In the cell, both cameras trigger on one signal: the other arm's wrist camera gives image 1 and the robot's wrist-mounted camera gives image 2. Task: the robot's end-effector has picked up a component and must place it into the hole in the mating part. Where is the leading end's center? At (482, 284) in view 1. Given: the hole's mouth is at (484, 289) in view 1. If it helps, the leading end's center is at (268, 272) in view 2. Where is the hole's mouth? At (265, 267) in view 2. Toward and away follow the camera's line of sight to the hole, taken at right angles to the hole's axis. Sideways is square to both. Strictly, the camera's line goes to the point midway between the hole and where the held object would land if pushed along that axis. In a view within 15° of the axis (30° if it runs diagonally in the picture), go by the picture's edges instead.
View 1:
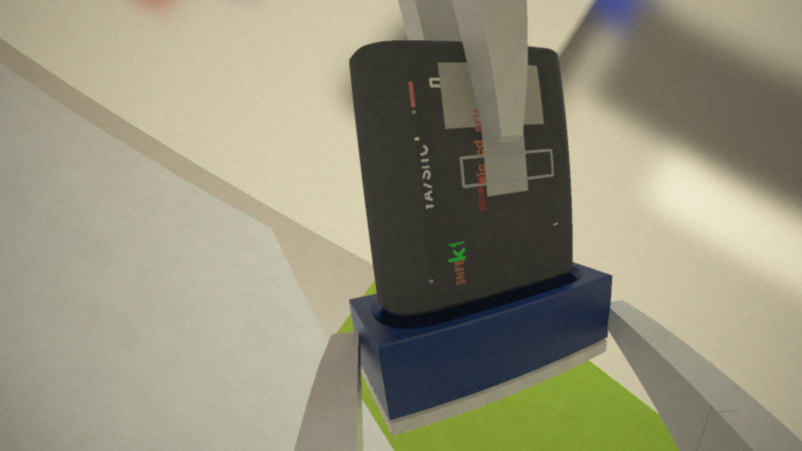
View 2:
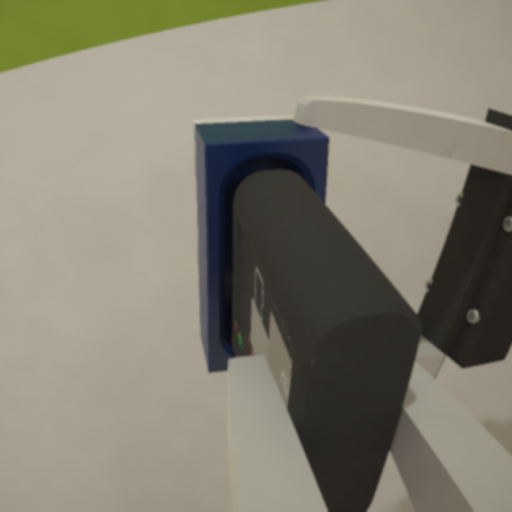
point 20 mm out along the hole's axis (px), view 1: (479, 209)
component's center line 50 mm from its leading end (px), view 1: (464, 74)
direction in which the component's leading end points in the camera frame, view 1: [0.11, 0.98, 0.18]
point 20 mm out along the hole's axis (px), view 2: (287, 314)
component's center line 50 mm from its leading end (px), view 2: (335, 422)
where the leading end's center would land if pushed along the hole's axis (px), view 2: (267, 269)
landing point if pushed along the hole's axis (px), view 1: (483, 290)

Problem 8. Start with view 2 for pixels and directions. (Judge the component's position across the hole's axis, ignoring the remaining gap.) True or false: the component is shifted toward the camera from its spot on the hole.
False

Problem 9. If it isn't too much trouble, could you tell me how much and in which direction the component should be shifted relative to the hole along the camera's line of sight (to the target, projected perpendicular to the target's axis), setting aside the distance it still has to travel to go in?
0.7 mm toward the camera

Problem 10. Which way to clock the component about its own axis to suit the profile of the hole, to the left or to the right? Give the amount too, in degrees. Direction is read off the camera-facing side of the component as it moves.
0°

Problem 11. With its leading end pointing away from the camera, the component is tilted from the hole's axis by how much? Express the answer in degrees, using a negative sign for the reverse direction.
1

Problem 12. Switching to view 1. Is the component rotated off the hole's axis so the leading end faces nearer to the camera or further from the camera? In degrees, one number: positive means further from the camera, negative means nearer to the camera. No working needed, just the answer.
-1
